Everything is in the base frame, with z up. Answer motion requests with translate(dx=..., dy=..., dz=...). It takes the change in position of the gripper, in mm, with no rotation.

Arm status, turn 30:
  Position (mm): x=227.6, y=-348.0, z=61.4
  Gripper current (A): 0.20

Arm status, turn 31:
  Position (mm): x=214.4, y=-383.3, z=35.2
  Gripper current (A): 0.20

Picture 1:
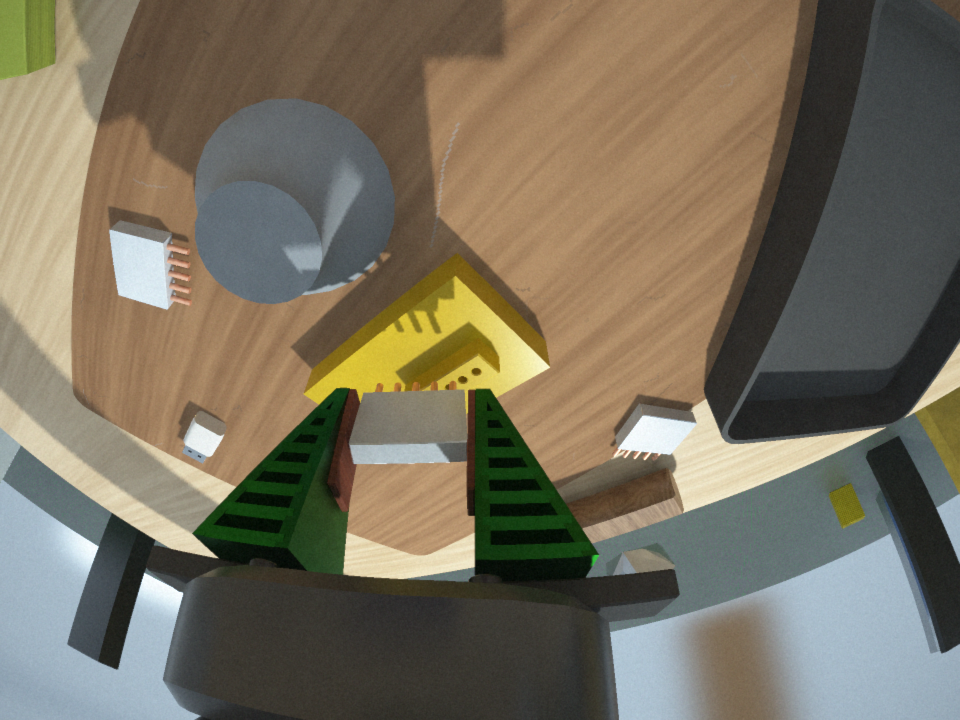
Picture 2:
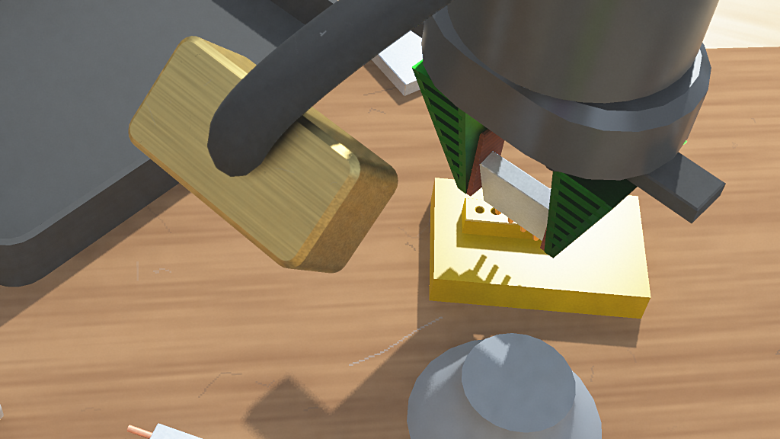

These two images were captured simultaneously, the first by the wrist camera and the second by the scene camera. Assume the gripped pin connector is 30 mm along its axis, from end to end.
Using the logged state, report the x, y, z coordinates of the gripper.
x=214.4, y=-383.3, z=35.2
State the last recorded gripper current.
0.20 A
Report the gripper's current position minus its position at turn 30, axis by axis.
x=-13.2, y=-35.3, z=-26.2
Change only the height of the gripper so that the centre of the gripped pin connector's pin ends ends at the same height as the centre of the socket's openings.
translate(dx=0.0, dy=0.0, dz=-4.4)
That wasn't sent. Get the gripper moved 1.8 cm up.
translate(dx=0.0, dy=0.0, dz=18.0)
